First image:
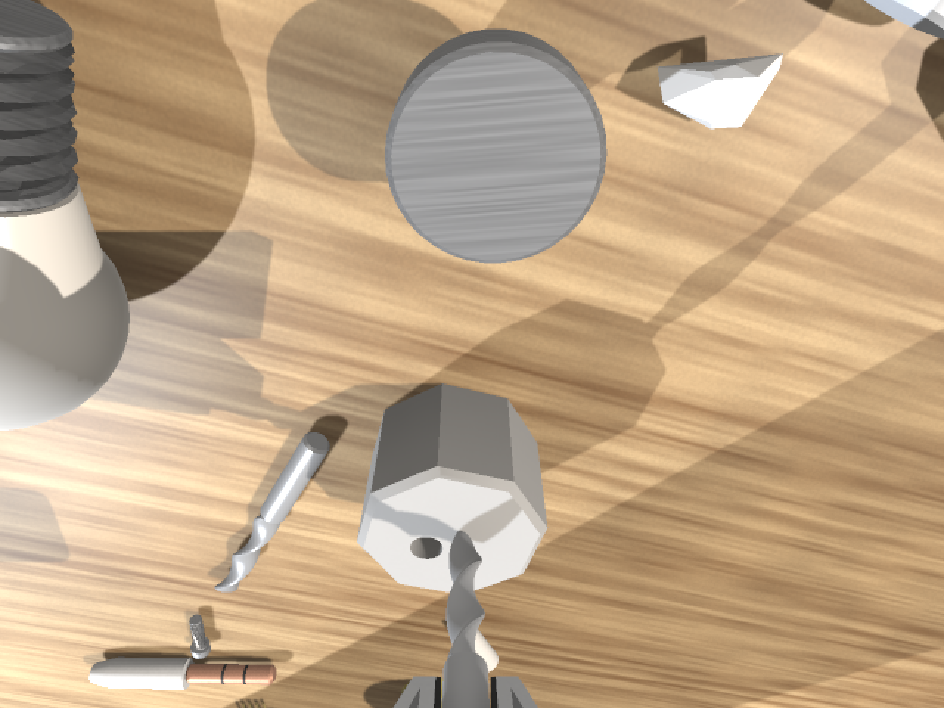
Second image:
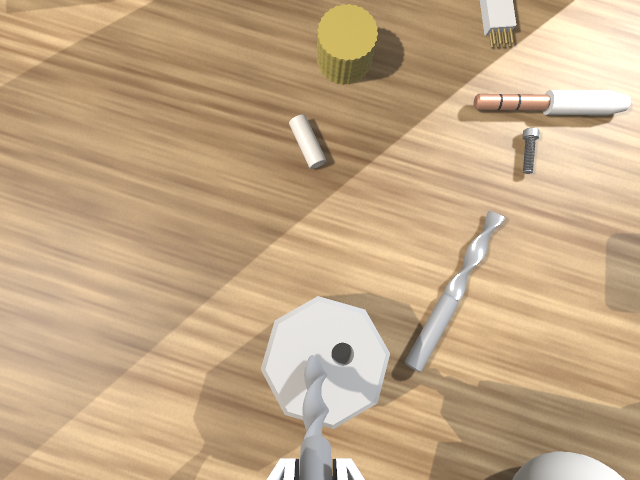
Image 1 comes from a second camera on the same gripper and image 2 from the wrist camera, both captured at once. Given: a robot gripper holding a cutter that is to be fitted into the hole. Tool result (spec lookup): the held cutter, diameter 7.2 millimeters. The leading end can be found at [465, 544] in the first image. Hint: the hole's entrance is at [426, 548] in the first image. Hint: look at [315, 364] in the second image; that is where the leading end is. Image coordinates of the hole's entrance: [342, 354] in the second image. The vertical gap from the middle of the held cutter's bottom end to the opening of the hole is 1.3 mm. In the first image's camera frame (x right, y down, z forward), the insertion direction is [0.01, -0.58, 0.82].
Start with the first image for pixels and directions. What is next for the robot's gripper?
Swing the cutter's rear end 21.2° further from the camera, pivoting on its leading end. Move the cutter 0.0087 m to the left and 0.0034 m further from the camera. Then push it straight in.
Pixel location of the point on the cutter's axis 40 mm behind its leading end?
[465, 673]
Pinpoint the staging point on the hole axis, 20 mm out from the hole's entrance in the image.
[420, 629]
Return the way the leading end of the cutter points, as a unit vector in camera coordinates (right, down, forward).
[0.00, -0.24, 0.97]
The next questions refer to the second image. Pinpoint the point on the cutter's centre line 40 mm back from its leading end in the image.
[315, 450]
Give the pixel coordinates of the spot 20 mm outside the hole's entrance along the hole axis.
[347, 362]
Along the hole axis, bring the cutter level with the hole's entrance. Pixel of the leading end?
[315, 363]
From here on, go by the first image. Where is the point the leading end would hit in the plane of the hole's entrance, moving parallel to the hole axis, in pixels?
[465, 539]
